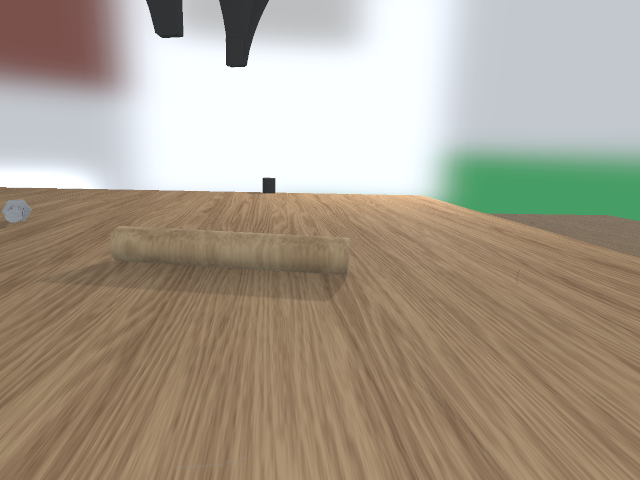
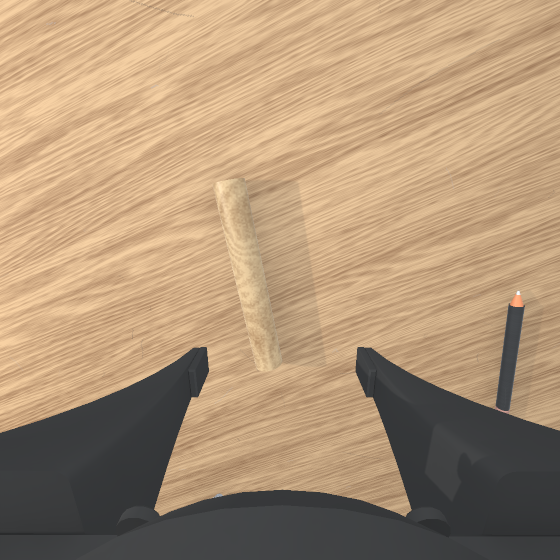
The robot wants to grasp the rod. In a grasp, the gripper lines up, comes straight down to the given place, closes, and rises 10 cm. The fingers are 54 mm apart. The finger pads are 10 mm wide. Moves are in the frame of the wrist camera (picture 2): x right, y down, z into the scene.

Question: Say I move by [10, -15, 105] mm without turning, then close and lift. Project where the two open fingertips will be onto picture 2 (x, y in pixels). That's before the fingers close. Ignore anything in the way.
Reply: [257, 298] and [329, 298]

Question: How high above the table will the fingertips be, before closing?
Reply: 9 mm

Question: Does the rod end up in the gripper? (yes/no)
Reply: no

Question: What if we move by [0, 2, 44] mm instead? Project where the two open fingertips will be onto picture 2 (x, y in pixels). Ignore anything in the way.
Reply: [230, 338] and [332, 338]

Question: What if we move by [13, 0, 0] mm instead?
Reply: [243, 359] and [391, 358]
